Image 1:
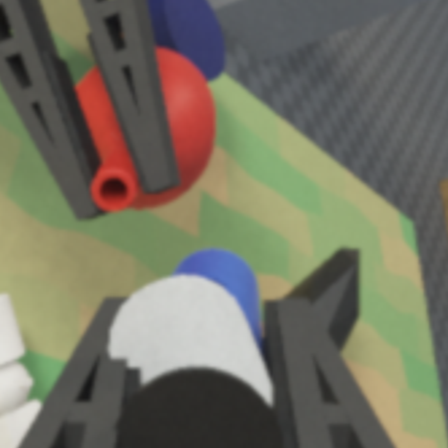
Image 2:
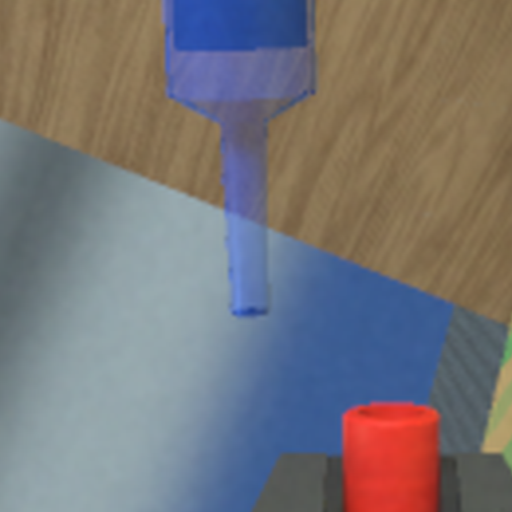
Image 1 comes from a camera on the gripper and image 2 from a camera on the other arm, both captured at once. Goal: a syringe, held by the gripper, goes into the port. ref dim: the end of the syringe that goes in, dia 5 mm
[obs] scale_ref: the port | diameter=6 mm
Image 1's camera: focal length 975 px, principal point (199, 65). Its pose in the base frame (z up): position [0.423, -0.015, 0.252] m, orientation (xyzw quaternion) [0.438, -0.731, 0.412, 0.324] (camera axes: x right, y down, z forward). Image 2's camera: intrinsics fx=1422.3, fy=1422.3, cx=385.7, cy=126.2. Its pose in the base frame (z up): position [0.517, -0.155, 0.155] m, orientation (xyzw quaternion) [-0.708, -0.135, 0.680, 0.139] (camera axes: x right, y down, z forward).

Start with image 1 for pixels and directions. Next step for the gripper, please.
Swing the syringe's rear end 2 degrees right and 5 degrees farther from the camera, pivoting on its tip. Shift the syringe 23.0 mm left and 8.0 mm closer to the camera. Then guide it straight in.
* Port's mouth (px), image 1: (113, 191)
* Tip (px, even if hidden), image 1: (216, 261)
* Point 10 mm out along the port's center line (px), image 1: (108, 204)
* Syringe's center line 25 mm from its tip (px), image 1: (213, 295)
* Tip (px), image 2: (250, 312)
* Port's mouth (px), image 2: (391, 412)
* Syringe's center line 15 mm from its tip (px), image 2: (245, 172)
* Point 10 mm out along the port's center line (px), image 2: (391, 304)
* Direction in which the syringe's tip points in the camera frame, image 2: [0.02, 0.99, 0.10]
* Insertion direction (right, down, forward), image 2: [0.00, 1.00, 0.00]
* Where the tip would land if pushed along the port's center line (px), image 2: (250, 376)
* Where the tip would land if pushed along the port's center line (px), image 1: (216, 250)
